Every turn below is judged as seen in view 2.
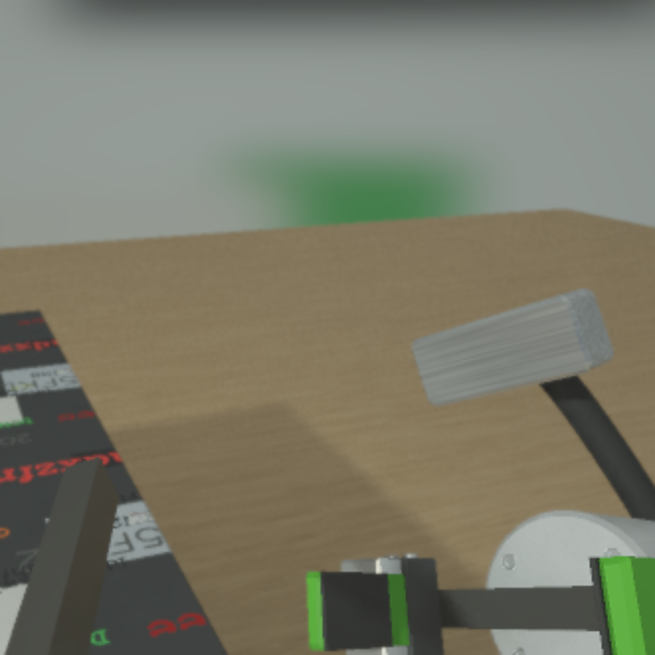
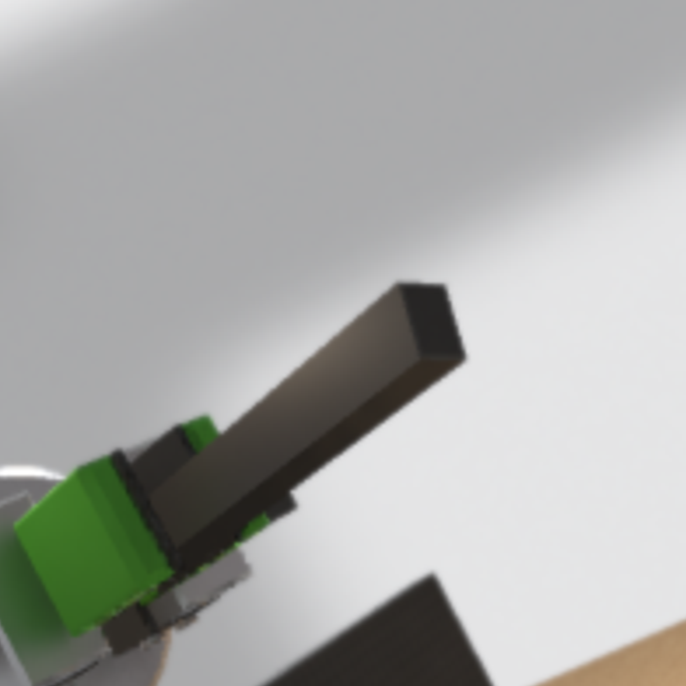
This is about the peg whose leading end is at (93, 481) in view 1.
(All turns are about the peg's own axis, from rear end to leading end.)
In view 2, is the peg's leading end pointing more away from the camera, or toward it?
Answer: toward
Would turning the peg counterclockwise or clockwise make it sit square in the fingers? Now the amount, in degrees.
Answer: counterclockwise, 19 degrees
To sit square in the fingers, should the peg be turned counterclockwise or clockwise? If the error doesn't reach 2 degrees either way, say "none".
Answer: counterclockwise
